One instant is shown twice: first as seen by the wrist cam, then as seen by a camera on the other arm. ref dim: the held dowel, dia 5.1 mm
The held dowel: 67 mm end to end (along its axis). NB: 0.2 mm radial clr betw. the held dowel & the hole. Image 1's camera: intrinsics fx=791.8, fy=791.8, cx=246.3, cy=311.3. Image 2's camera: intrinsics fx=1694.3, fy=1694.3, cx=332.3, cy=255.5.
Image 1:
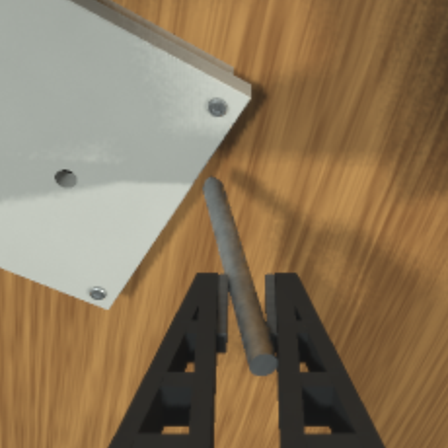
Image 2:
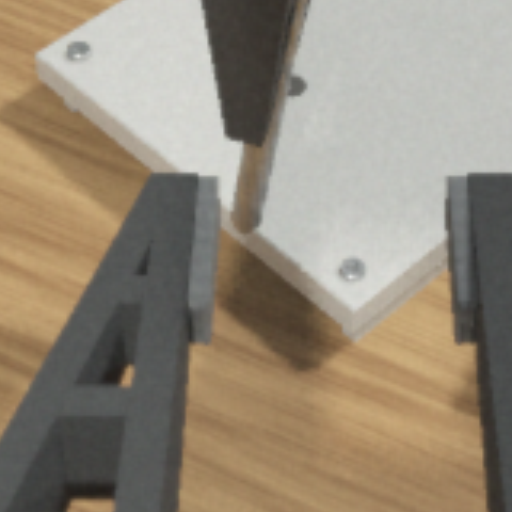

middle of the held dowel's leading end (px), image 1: (211, 182)
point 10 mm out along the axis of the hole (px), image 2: (292, 44)
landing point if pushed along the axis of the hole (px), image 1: (212, 174)

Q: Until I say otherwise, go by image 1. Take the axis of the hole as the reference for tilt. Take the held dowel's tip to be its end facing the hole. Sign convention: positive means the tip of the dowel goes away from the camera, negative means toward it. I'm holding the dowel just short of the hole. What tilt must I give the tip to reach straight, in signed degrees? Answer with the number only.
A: -10
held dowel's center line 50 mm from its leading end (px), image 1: (246, 305)
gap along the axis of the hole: 3 mm
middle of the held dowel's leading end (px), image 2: (244, 226)
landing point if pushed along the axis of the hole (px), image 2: (244, 239)
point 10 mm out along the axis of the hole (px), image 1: (59, 204)
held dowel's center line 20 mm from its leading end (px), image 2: (256, 163)

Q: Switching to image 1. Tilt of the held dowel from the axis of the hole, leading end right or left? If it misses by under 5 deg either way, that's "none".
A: left

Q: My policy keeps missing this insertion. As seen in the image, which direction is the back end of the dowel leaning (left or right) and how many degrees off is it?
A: Right, 8 degrees
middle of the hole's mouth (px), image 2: (291, 85)

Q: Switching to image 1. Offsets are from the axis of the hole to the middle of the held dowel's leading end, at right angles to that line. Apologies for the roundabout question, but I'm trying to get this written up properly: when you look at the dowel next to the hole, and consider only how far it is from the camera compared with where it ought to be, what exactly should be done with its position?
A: Move it farther from the camera
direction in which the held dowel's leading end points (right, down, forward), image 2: [-0.13, 0.45, 0.88]
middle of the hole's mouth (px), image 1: (66, 178)

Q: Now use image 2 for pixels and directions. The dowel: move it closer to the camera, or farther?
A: Farther
